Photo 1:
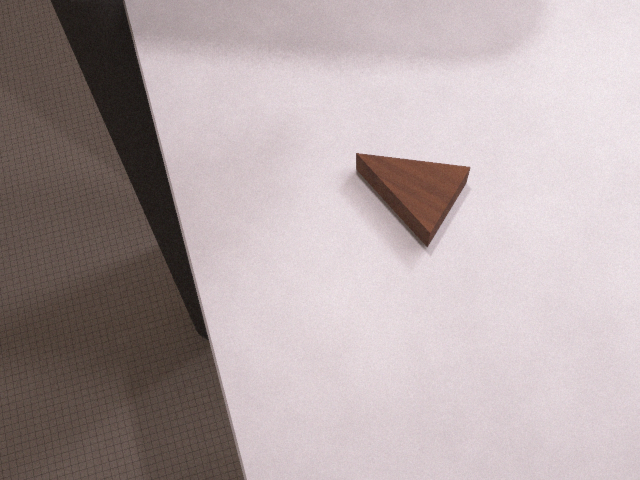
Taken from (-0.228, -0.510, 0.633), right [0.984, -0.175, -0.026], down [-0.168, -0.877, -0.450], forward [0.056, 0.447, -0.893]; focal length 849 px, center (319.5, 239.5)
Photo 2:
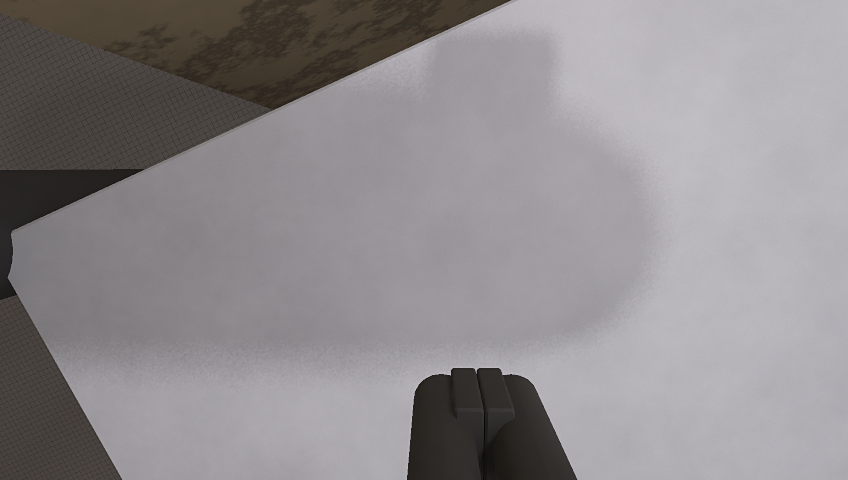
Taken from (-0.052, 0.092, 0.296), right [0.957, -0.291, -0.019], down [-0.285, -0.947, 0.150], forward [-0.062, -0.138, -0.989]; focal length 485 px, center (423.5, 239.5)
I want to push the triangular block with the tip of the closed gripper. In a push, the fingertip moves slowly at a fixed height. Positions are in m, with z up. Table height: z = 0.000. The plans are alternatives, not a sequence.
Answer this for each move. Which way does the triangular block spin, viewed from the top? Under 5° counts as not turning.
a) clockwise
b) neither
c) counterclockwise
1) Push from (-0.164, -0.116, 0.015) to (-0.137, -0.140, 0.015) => b
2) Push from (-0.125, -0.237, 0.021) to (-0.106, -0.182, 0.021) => c
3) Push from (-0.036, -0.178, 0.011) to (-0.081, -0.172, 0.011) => c
